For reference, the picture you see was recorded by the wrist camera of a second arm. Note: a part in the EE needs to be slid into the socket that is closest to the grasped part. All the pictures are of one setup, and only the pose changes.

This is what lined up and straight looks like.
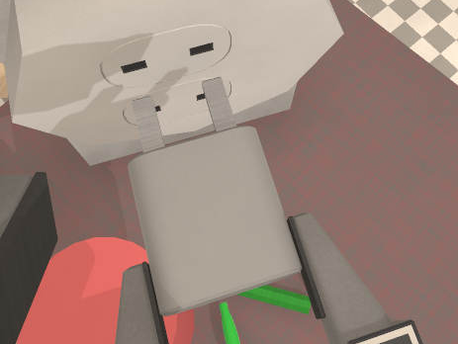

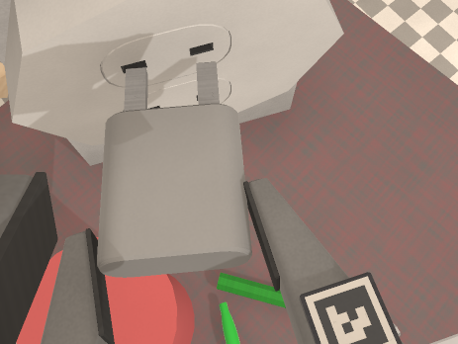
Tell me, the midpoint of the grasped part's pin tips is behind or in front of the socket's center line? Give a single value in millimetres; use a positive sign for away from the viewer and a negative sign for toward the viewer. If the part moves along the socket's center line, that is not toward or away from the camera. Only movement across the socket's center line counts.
0.1

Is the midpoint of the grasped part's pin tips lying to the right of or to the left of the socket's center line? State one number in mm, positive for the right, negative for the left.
0.3

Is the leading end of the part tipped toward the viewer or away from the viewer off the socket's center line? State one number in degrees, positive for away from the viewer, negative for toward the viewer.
10

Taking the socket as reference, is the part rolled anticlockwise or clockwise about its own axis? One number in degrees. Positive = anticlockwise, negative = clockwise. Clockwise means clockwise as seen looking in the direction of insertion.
0

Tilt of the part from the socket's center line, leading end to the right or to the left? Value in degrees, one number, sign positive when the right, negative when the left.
12
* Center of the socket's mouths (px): [168, 58]
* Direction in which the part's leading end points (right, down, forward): [-0.08, -0.81, 0.59]

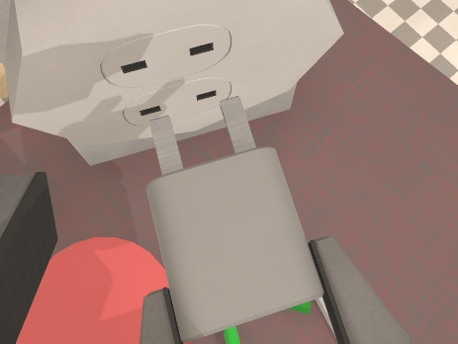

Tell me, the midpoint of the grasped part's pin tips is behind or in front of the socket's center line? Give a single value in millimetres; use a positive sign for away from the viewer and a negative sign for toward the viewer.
0.8

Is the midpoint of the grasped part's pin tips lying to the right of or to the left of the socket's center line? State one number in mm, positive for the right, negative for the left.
3.6

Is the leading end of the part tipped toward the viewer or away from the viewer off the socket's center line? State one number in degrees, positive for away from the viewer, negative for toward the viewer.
0

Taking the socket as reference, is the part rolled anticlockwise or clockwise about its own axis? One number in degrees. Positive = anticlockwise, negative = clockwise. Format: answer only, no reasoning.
0

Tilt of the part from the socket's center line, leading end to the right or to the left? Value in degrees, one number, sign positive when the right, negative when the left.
0
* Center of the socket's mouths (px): [168, 58]
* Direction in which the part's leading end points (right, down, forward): [-0.29, -0.86, 0.42]

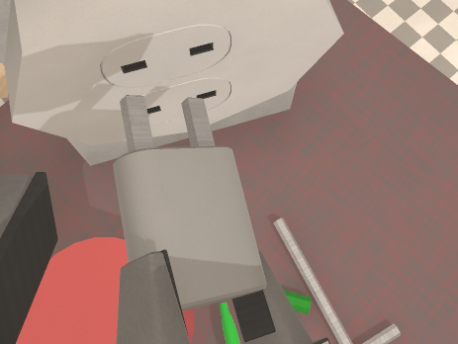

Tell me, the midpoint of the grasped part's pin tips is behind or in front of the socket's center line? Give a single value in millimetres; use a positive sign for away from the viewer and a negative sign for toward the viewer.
3.2

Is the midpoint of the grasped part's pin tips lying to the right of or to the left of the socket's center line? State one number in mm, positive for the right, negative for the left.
-4.8

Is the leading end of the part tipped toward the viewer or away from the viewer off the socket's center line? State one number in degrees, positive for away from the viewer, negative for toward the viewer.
-1

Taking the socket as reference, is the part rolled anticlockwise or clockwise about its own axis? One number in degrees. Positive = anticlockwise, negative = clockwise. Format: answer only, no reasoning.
-36

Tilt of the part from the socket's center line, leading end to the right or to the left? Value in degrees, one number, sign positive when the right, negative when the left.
3
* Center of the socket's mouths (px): [168, 58]
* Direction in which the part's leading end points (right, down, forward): [-0.25, -0.88, 0.41]

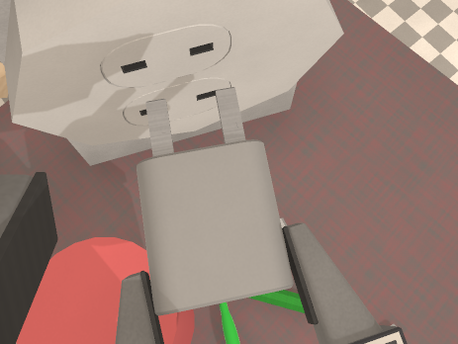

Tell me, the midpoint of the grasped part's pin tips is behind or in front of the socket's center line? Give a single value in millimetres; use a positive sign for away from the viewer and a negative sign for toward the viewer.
4.2

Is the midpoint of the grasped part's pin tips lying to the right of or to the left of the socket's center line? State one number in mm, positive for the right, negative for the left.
3.7

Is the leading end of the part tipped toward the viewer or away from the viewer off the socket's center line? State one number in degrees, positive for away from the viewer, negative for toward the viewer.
-4

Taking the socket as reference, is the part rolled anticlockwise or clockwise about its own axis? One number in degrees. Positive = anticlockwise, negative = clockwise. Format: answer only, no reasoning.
-1

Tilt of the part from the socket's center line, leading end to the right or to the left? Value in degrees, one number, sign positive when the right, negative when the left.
6
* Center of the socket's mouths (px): [168, 58]
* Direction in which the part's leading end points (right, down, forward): [-0.19, -0.91, 0.36]

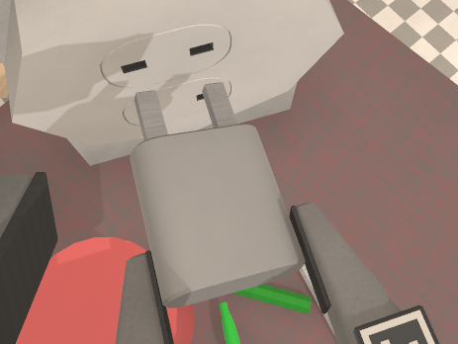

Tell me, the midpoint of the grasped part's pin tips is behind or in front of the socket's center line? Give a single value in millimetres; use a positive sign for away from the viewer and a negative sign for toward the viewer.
2.1

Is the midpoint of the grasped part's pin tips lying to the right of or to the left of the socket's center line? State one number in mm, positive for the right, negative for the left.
0.7

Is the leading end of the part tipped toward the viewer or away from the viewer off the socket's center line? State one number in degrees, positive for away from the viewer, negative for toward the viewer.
7

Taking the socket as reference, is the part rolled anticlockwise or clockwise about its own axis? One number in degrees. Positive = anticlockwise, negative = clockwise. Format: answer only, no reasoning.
-17

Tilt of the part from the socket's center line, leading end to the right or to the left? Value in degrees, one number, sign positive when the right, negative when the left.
-1
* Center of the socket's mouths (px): [168, 58]
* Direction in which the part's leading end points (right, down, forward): [-0.30, -0.80, 0.52]

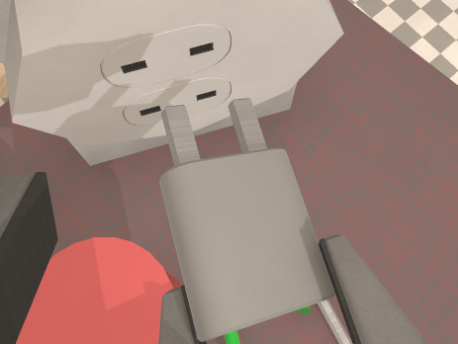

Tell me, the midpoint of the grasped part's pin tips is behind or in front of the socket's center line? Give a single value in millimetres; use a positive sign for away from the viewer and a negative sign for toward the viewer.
-3.2

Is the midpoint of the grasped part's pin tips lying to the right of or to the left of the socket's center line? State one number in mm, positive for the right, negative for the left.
7.5

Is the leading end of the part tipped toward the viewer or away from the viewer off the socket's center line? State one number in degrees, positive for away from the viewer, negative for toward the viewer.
0

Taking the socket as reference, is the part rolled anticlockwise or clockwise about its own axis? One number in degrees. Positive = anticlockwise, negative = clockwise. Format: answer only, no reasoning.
-24

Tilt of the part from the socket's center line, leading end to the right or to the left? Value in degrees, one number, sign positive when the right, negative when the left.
0
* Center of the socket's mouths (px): [168, 58]
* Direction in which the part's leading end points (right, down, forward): [-0.29, -0.86, 0.42]

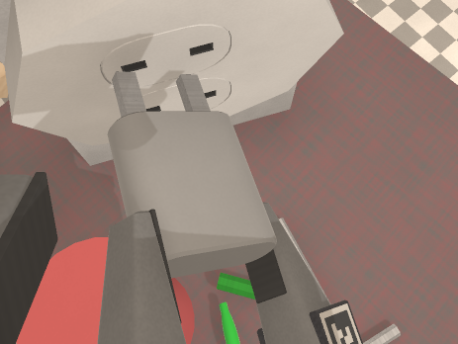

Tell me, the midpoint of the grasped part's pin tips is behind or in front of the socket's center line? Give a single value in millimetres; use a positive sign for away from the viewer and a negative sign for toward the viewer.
2.4

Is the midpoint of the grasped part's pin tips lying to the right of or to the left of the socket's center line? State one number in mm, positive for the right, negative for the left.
-5.2

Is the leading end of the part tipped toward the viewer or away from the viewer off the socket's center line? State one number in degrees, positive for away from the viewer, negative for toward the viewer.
9

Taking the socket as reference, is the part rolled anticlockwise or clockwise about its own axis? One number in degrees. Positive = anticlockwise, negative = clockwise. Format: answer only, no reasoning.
-32

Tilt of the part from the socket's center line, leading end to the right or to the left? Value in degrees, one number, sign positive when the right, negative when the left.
-2
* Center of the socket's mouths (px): [168, 58]
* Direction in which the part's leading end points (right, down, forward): [-0.33, -0.77, 0.55]
